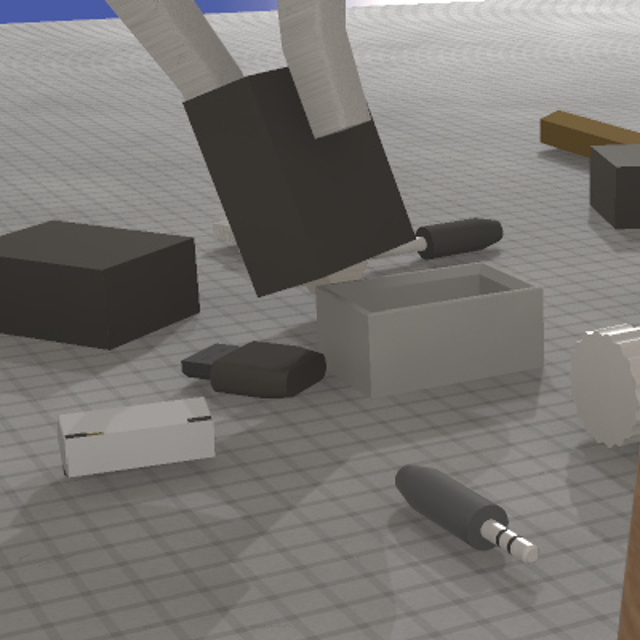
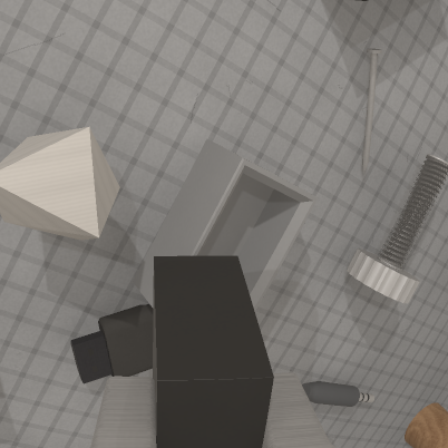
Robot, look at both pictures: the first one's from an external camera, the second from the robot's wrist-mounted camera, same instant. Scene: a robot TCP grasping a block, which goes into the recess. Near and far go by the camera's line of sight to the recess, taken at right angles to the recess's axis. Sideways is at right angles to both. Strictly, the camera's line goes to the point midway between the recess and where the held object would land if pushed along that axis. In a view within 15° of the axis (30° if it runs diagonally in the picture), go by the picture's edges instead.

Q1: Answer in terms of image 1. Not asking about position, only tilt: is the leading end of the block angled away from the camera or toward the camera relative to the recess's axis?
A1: Toward
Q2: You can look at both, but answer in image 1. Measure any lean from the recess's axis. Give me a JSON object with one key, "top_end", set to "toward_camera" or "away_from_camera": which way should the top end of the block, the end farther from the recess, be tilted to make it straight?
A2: {"top_end": "toward_camera"}
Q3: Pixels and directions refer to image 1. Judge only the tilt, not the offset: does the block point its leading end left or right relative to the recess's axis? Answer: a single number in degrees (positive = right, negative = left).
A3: 18
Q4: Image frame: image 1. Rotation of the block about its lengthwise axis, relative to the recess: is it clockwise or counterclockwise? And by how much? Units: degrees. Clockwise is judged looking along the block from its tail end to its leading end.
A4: Counterclockwise, 29 deg
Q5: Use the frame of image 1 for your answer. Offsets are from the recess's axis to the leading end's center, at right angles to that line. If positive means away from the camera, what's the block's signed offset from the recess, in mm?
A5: -0.8 mm
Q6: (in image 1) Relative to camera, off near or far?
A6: Near
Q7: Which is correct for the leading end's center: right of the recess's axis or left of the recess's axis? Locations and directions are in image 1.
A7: Left
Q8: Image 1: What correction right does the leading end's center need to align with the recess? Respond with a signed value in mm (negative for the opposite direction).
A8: 19.9
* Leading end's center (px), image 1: (339, 267)
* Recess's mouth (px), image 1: (429, 286)
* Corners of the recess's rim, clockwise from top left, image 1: (334, 286), (478, 265), (523, 285), (375, 308)
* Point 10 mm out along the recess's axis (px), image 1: (428, 243)
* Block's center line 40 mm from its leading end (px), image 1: (274, 94)
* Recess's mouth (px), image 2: (242, 255)
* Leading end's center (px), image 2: (192, 319)
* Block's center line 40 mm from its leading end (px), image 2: (207, 436)
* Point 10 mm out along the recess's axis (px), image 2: (263, 272)
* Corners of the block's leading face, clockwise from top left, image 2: (153, 255), (237, 255), (227, 374), (152, 375)
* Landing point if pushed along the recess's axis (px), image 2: (184, 310)
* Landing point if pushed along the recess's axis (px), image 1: (340, 289)
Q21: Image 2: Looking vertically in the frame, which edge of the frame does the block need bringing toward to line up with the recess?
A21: The top edge
